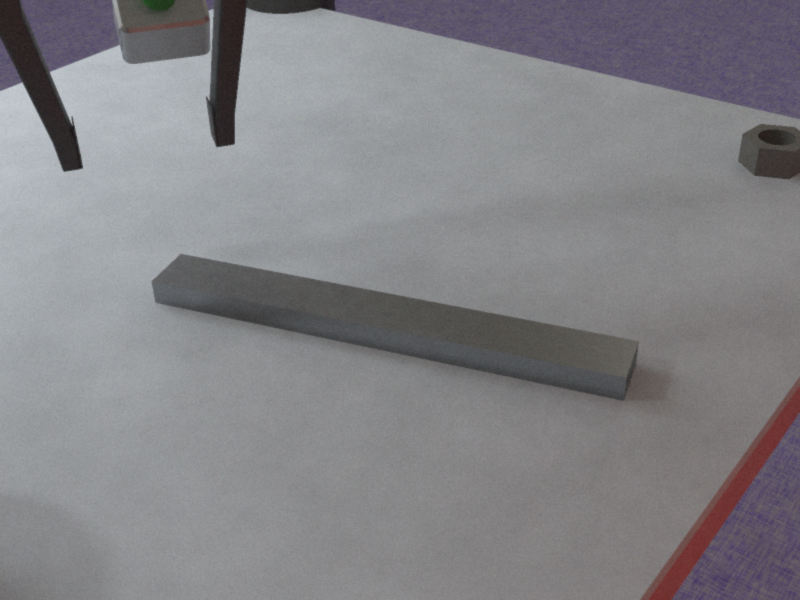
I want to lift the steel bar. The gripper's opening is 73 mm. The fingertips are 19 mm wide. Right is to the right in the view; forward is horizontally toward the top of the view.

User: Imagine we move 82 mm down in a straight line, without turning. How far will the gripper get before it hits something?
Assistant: About 73 mm
